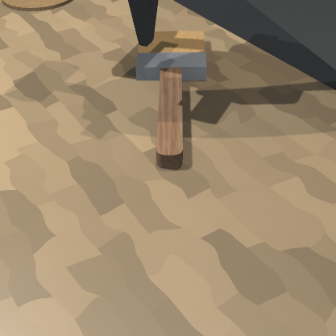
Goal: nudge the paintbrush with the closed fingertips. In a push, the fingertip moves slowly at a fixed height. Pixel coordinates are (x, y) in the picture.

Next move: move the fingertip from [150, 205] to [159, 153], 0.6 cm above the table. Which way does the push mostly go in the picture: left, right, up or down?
up

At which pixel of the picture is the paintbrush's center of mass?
[171, 73]

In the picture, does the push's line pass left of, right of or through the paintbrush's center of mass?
Through it

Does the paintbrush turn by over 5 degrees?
No.
